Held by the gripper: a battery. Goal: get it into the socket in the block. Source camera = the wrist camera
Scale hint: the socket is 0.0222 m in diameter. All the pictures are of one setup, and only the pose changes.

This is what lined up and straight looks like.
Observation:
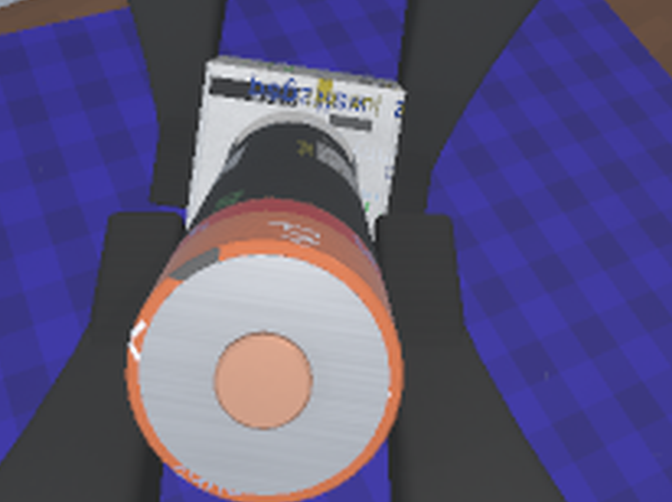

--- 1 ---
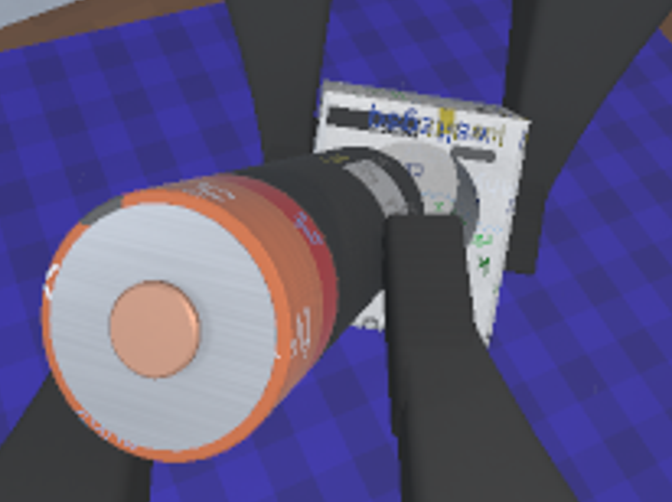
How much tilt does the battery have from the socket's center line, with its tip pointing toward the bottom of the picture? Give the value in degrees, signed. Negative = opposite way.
6
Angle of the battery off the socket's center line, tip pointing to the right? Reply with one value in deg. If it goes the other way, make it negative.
15
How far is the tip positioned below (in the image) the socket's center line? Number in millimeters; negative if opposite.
-0.6
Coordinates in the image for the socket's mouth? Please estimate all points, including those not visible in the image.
[409, 209]
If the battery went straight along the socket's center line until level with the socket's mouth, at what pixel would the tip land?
[355, 205]

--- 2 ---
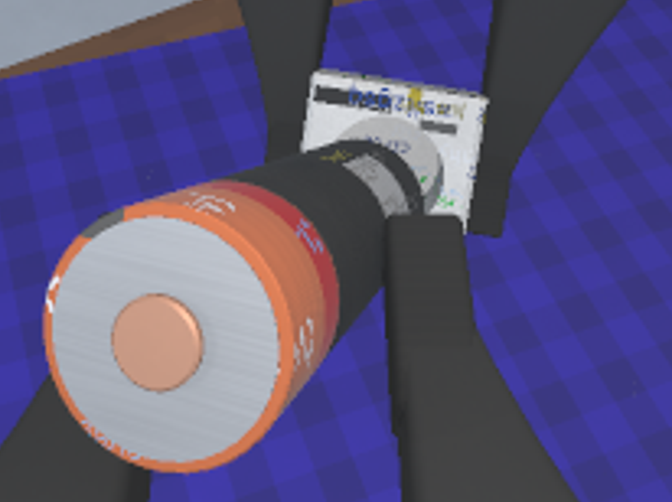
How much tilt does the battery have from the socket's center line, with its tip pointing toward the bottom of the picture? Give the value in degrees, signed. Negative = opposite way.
3
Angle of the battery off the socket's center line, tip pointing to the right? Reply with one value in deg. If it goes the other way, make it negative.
9
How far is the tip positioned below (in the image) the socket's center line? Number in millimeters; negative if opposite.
0.1
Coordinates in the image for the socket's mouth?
[384, 174]
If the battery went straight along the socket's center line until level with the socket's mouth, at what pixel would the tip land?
[365, 174]

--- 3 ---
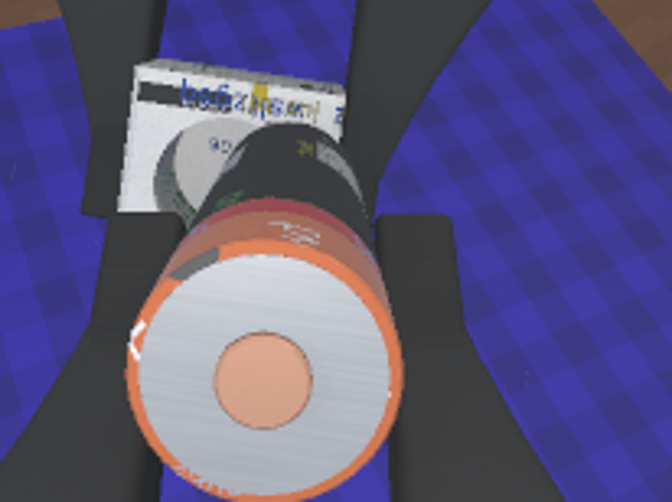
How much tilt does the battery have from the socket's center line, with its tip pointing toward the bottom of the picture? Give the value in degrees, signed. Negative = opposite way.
0
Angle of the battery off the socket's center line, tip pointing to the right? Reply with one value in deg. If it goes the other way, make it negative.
0
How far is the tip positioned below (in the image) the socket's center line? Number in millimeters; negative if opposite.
-0.1
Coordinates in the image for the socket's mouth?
[224, 188]
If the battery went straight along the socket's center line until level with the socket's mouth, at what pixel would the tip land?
[289, 187]

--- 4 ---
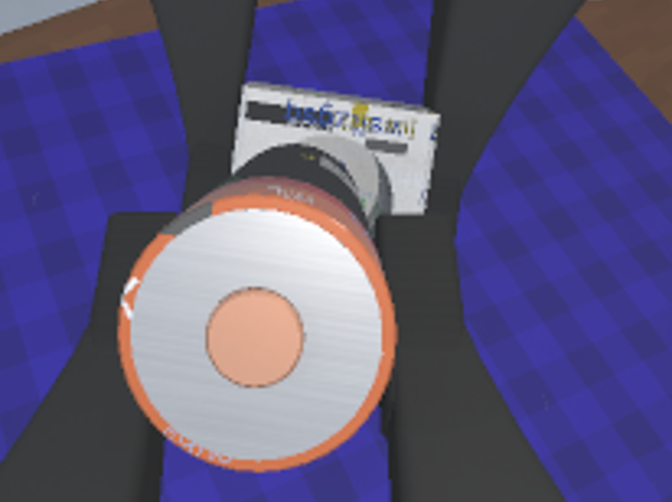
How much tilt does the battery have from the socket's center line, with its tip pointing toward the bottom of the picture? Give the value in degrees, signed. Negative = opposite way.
3
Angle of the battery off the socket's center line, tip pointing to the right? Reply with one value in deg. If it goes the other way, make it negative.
3
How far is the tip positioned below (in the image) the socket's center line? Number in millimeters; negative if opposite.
-0.1
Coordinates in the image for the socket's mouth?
[326, 201]
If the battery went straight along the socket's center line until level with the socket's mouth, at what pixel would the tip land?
[293, 200]

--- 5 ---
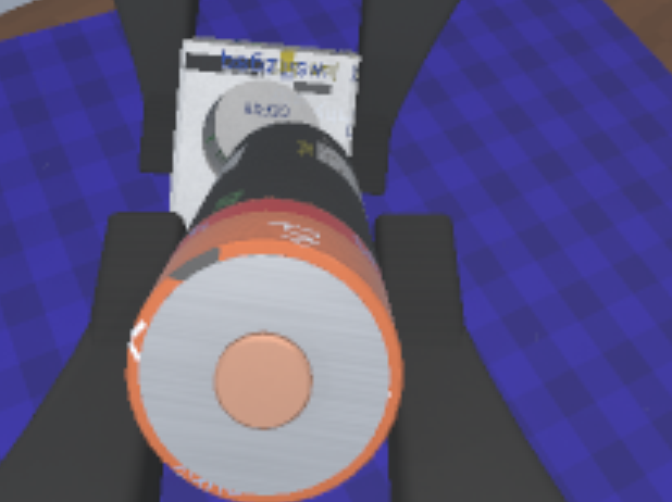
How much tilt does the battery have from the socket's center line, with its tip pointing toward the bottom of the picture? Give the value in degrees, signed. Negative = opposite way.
0
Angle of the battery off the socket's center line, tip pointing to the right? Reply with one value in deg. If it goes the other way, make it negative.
0
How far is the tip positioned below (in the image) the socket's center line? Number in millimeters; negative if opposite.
3.6
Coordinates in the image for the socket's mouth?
[261, 139]
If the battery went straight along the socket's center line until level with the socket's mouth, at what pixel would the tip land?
[292, 158]

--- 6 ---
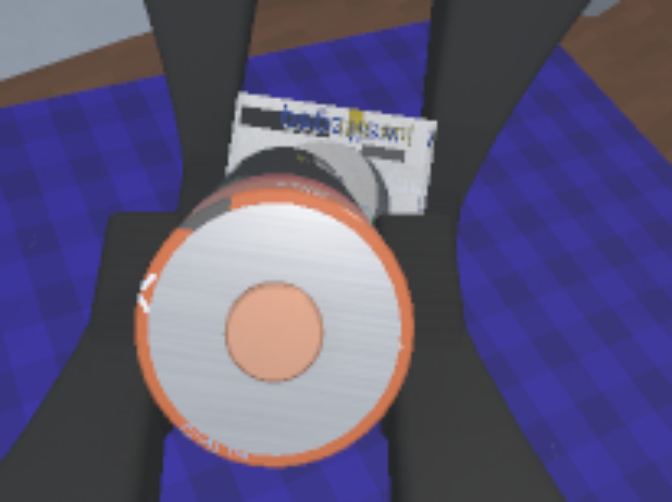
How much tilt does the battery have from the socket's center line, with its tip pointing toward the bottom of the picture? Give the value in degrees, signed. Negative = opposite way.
0
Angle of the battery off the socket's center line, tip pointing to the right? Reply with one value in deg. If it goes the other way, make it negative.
0
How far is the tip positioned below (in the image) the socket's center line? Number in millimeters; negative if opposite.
0.0
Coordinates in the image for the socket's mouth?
[322, 209]
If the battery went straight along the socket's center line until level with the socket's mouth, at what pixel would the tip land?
[282, 209]

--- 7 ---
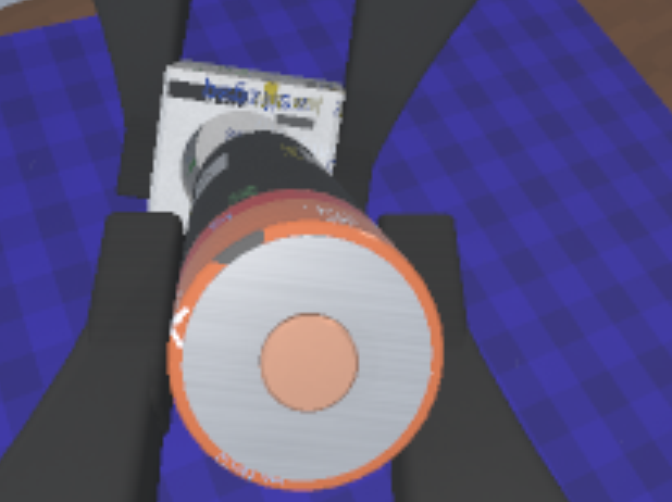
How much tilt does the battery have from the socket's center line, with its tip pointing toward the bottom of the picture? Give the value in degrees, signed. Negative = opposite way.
2
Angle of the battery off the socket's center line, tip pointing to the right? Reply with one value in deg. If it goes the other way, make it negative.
-6
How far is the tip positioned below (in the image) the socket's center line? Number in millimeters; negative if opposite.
-0.3
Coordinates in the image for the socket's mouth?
[240, 170]
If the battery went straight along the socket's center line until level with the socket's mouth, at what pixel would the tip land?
[268, 169]
